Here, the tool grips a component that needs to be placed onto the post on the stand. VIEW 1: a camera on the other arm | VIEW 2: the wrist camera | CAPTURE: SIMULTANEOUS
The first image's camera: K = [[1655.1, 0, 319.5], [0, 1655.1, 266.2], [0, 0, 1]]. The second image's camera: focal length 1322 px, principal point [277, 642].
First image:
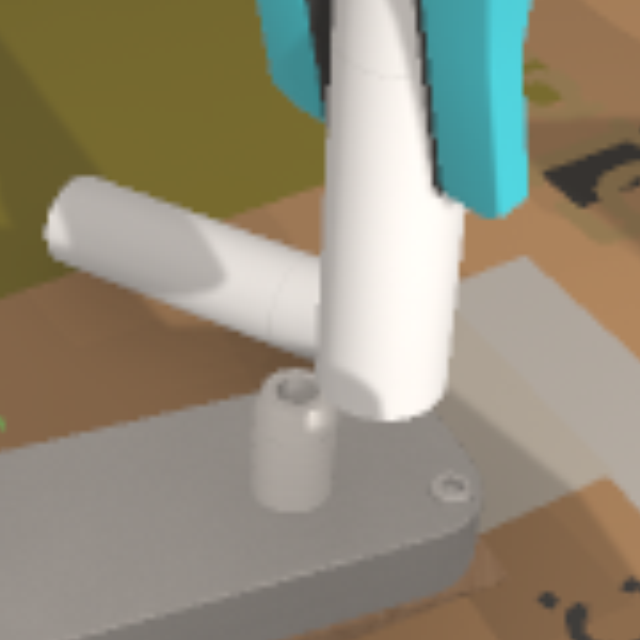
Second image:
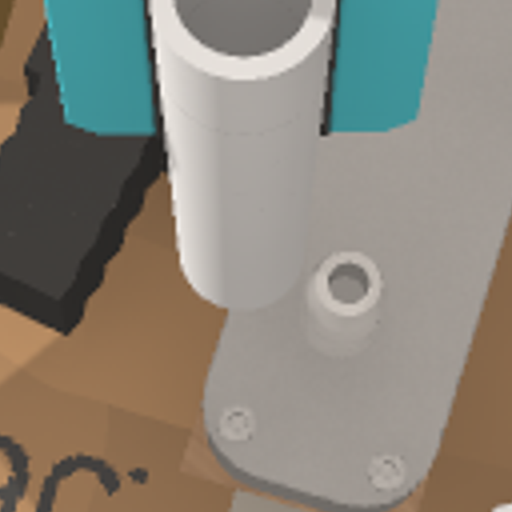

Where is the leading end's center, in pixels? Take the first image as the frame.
[380, 378]

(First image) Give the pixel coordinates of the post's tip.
[297, 390]

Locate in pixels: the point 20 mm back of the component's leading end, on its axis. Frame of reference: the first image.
[393, 221]

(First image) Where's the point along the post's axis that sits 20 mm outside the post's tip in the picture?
[309, 243]

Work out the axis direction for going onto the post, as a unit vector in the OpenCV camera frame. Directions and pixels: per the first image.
[-0.07, 0.82, 0.57]

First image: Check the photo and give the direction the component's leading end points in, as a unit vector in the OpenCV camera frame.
[-0.04, 0.80, 0.60]

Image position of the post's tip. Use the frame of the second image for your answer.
[348, 283]

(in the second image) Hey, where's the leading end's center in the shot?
[242, 250]

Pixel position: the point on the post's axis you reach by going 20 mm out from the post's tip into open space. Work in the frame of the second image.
[365, 219]

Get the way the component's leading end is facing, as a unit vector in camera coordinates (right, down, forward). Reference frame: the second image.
[-0.03, 0.10, 0.99]

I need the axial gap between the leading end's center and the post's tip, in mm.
9.9

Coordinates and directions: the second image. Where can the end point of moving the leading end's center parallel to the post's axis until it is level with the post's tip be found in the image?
[241, 280]

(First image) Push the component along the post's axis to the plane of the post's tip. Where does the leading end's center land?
[372, 450]

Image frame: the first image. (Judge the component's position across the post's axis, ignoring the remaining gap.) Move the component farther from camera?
Yes

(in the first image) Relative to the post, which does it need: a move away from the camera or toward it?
away

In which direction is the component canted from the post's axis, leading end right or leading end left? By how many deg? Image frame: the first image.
2 deg right

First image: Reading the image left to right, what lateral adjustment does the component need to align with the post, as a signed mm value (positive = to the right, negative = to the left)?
-8.8 mm

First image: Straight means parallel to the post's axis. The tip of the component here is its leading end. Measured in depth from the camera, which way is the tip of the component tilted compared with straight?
Away from the camera

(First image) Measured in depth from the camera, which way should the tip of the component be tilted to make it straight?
Toward the camera

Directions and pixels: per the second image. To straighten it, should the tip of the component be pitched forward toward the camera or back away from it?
The tip should be pitched back away from the camera.

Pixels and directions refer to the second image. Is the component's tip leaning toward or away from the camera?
It's leaning toward the camera.
